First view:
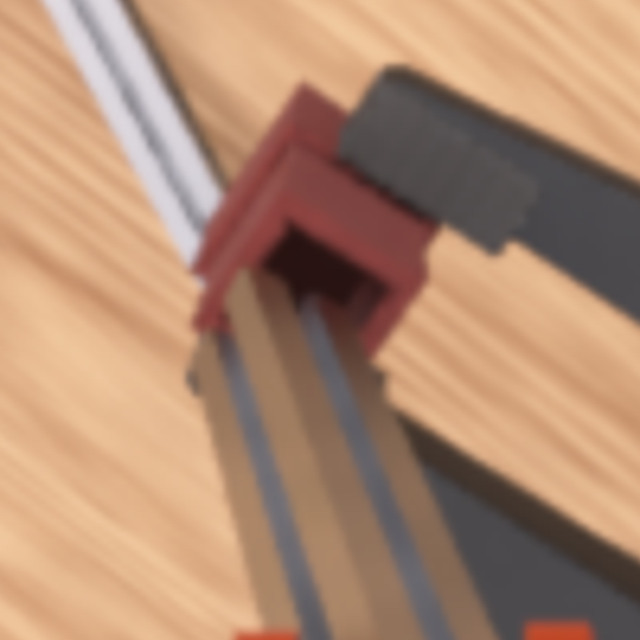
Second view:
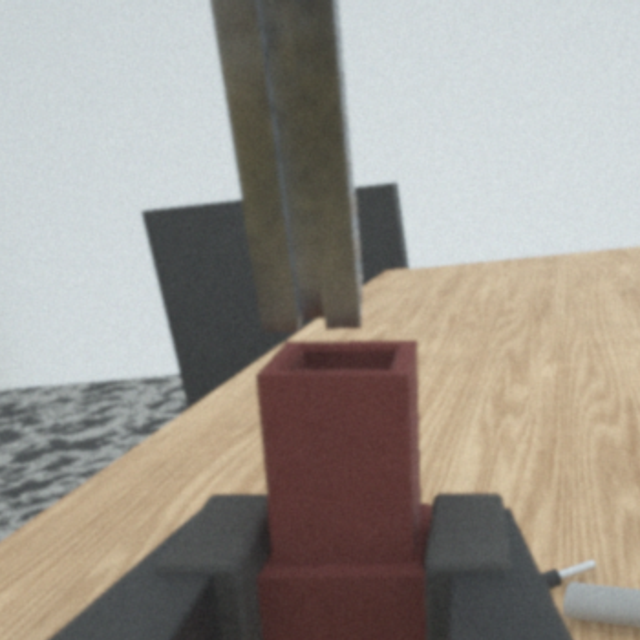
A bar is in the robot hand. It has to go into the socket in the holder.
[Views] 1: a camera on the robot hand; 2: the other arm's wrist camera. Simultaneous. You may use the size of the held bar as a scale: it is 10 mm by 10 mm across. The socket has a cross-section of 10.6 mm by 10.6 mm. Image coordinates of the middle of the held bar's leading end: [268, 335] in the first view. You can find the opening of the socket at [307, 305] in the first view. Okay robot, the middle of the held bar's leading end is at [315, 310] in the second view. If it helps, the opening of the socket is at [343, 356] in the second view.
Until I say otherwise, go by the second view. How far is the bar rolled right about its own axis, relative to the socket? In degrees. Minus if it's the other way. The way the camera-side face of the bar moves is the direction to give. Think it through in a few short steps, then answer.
Across its tip, its midline runs from [268, 312] to [362, 308]
Matched to the socket, that would run from [268, 310] to [362, 310]
So it's rolled about 5° right
=> 5

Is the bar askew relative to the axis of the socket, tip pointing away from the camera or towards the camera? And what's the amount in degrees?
Away, 13 degrees

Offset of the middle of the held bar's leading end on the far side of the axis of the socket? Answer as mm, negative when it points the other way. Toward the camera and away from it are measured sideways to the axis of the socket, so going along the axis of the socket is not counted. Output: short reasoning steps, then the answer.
The second view: tip at [315, 310], socket at [343, 356]
The first view: tip at [268, 335], socket at [307, 305]
Let g be the gap along the axis, d the offset away from the second view's camera, and s the offset to the right in the second view
s ≈ -2.6 mm
In the second view it looks 5.0 mm out along the axis: 0.97 g + 0.24 d = 5.0
In the first view it looks -2.9 mm across the axis (right is positive): -0.97 d + 0.25 s = -2.9
Solving: g = 4.6 mm, d = 2.3 mm
=> 2.3

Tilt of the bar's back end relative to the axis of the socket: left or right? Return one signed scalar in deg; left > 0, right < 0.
2
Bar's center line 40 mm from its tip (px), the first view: [349, 560]
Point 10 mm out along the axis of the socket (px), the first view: [303, 336]
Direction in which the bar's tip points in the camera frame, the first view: [-0.19, -0.36, 0.92]
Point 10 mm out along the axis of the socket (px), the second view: [337, 261]
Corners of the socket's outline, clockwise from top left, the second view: [302, 345], [396, 344], [388, 368], [282, 369]
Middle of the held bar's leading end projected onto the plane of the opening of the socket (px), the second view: [318, 352]
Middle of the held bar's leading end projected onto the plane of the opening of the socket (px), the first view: [271, 321]

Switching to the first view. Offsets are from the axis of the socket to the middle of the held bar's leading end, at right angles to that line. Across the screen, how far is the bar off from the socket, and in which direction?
2.8 mm to the left

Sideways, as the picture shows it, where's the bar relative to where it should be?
Too far left
